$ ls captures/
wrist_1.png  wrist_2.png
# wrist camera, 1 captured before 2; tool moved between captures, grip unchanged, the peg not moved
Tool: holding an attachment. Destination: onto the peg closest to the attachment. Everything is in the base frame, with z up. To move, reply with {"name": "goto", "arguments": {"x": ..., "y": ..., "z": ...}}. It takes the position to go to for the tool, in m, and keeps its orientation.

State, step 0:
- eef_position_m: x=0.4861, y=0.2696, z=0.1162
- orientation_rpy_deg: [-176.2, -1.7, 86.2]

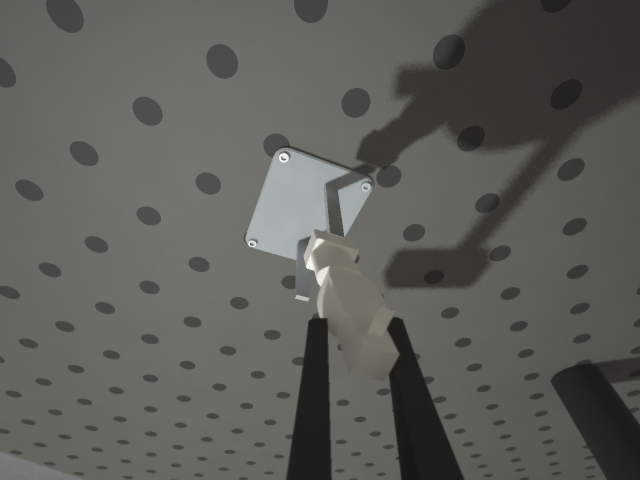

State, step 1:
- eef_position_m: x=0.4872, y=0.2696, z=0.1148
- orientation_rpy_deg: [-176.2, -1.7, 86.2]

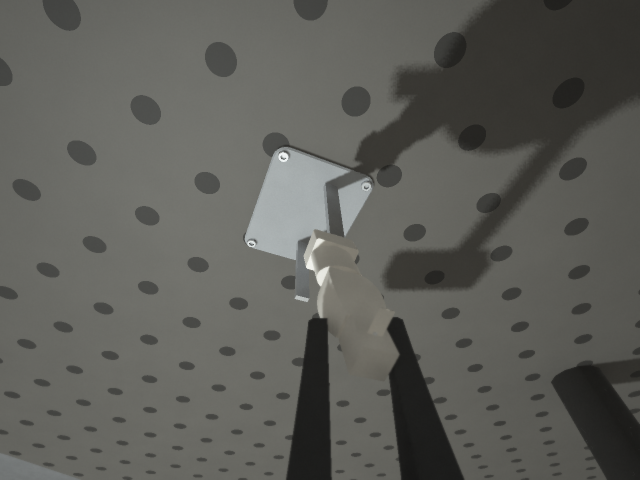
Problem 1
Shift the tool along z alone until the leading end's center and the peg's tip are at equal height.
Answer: {"name": "goto", "arguments": {"x": 0.4872, "y": 0.2696, "z": 0.1023}}
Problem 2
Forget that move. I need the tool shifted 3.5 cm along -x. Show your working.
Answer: Now at x=0.4872, y=0.2696, z=0.1148
Move by x=-0.0350, y=0.0000, z=0.0000
x: 0.4872 - 0.0350 = 0.4522
y: 0.2696 + 0.0000 = 0.2696
z: 0.1148 + 0.0000 = 0.1148
Answer: {"name": "goto", "arguments": {"x": 0.4522, "y": 0.2696, "z": 0.1148}}
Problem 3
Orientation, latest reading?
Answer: [-176.2, -1.7, 86.2]
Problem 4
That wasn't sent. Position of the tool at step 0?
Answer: x=0.4861, y=0.2696, z=0.1162
